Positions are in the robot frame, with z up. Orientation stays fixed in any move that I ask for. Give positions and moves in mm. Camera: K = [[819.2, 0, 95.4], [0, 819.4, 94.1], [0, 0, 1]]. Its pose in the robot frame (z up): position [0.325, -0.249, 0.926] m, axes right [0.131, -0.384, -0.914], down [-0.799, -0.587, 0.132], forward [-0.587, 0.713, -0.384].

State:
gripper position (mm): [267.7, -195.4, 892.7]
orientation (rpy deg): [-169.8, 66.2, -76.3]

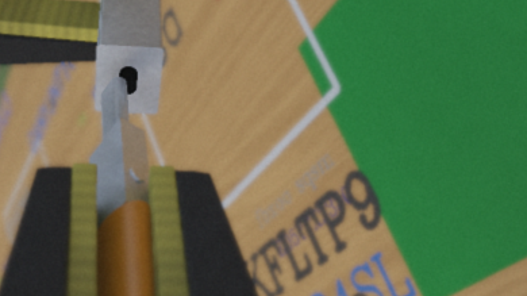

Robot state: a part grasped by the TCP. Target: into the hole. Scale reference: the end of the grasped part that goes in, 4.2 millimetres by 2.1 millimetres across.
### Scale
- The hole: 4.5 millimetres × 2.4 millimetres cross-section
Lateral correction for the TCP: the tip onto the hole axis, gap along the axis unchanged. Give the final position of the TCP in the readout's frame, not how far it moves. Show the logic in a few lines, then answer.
Now at [267.7, -195.4, 892.7]
Move by [0.2, -0.8, -1.7]
x: 267.7 + 0.2 = 267.9
y: -195.4 - 0.8 = -196.2
z: 892.7 - 1.7 = 891.0
So: [267.9, -196.2, 891.0]

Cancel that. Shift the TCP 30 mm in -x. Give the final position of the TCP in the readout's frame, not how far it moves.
[237.7, -195.4, 892.7]
